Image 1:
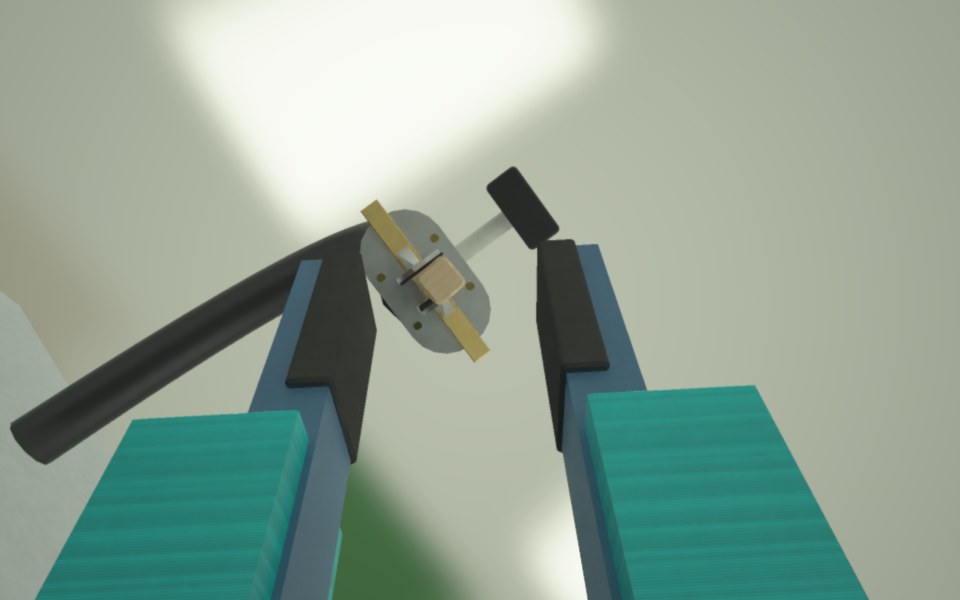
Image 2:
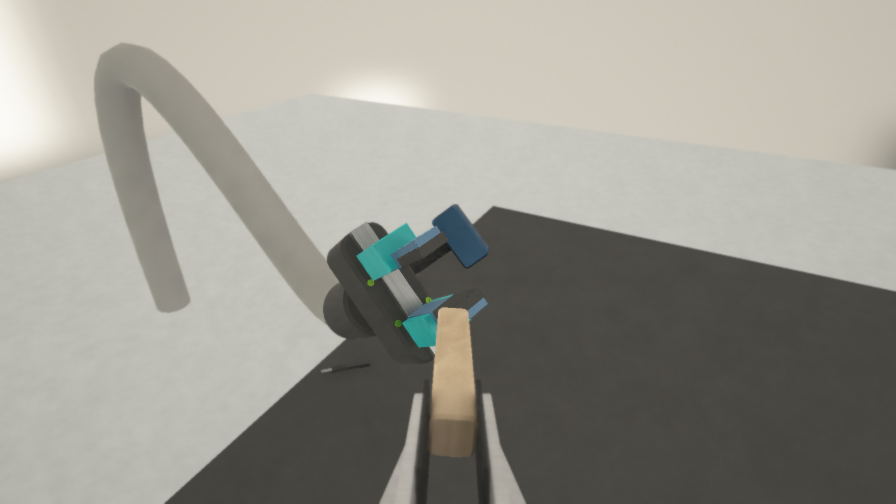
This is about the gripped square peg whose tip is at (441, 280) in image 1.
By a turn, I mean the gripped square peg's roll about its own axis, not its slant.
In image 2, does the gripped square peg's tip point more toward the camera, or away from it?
away

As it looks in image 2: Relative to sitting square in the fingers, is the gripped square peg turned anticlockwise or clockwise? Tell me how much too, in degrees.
4 degrees clockwise

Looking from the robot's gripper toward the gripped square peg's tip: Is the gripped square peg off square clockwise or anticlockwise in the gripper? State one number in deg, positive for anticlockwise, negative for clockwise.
-4

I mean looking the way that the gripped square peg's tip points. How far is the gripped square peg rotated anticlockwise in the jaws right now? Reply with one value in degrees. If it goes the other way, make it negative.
-4

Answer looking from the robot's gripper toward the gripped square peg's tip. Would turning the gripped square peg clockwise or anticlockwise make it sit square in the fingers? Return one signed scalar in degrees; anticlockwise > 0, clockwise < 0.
+4
